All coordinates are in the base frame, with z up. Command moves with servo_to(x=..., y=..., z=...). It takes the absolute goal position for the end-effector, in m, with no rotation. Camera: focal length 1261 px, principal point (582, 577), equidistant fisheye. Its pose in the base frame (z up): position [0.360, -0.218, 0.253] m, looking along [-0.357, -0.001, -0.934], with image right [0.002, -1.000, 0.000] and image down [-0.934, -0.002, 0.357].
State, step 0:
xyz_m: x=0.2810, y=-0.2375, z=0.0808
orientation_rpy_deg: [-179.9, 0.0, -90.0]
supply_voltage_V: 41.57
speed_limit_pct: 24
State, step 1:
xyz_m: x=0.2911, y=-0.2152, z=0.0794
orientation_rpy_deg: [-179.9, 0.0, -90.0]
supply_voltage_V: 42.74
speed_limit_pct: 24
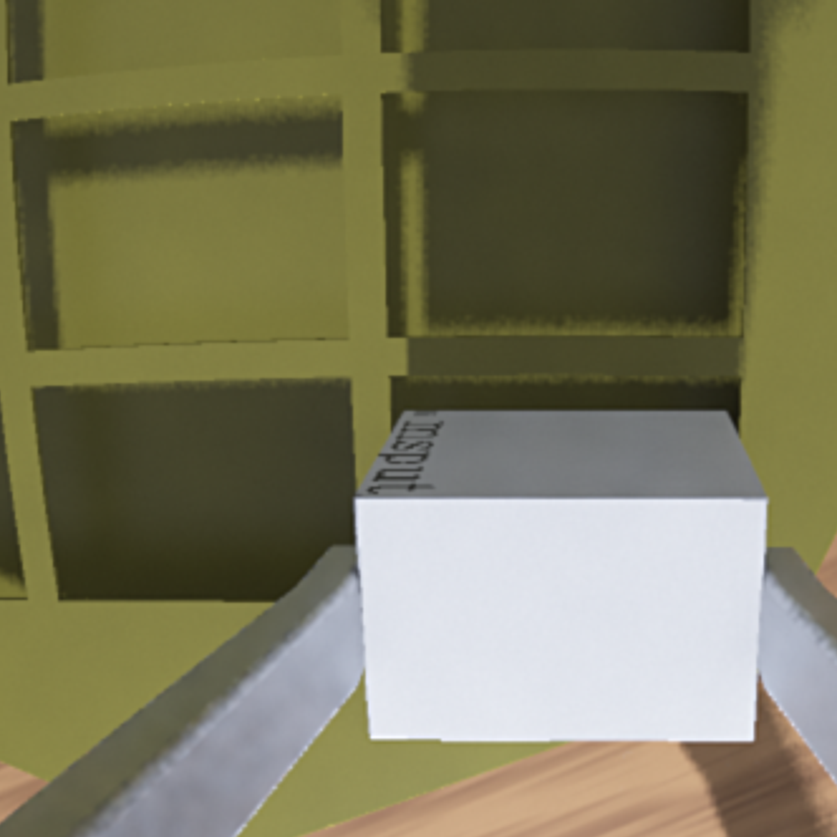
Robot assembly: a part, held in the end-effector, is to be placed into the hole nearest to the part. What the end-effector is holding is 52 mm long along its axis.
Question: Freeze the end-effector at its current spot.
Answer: servo_to(x=0.2911, y=-0.2152, z=0.0794)
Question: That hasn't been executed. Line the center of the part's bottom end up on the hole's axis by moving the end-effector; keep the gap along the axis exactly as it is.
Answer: servo_to(x=0.2936, y=-0.2151, z=0.0794)
